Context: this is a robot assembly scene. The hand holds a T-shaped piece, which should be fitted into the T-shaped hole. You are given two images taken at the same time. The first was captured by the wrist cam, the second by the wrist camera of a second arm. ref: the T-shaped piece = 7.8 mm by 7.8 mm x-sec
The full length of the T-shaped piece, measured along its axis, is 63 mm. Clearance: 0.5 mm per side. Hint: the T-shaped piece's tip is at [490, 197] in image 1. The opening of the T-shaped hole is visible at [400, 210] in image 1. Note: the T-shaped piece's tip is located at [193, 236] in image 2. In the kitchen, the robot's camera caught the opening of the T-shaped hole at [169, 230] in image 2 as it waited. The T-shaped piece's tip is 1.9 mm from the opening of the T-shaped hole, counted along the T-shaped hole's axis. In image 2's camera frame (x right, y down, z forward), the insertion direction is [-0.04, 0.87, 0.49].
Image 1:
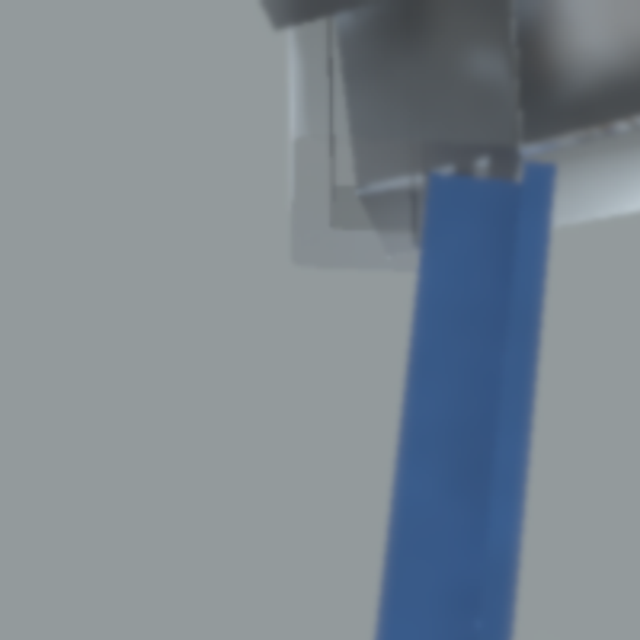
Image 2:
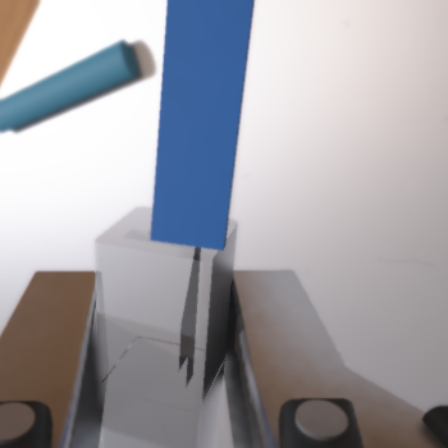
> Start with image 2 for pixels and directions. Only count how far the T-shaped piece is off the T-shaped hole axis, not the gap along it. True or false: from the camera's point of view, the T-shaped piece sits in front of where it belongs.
True
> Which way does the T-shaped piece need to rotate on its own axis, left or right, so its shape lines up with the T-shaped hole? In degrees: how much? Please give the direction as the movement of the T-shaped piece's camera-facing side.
Left, 6°
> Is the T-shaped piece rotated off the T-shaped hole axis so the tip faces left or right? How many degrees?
Left, 3°
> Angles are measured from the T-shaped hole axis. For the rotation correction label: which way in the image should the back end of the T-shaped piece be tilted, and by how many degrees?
Left, 3°
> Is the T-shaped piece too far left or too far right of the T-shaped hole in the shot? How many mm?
Right, 2.8 mm
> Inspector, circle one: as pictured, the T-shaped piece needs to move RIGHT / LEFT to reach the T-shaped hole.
Left
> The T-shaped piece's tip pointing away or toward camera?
toward
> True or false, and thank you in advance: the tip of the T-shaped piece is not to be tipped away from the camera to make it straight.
False
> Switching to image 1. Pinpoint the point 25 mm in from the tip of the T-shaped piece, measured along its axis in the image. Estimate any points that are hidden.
[451, 561]
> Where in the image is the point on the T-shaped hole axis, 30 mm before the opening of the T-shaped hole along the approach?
[413, 639]
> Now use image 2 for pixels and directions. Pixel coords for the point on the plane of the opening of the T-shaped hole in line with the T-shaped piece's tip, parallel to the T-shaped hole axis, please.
[192, 252]
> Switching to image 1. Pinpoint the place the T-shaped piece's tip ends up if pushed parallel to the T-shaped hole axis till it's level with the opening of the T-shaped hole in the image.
[489, 171]
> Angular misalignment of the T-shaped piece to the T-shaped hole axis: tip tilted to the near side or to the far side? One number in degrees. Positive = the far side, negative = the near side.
1
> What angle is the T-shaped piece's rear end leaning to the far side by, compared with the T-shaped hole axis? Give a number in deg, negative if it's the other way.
-1
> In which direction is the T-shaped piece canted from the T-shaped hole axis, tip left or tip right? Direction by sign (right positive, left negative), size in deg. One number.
8
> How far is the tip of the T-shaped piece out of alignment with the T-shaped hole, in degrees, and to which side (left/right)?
8 degrees, right
